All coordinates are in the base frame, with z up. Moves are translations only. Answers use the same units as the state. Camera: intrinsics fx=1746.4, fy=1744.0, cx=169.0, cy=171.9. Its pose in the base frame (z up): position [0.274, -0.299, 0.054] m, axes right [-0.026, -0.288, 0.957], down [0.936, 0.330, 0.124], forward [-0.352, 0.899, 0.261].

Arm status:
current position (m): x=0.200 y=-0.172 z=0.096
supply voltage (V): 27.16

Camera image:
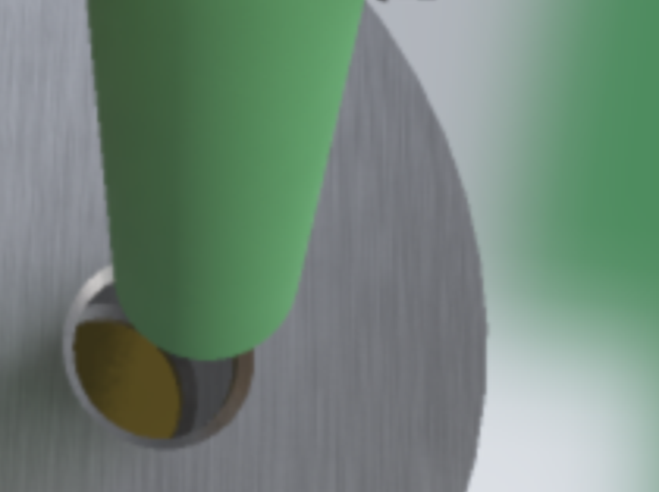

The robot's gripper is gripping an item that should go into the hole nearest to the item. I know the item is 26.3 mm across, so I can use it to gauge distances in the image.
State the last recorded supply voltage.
27.16 V

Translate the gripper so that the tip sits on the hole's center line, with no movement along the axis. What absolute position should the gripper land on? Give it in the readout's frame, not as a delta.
x=0.206 y=-0.172 z=0.096

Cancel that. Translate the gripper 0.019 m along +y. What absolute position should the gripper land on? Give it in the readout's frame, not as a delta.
x=0.200 y=-0.153 z=0.096
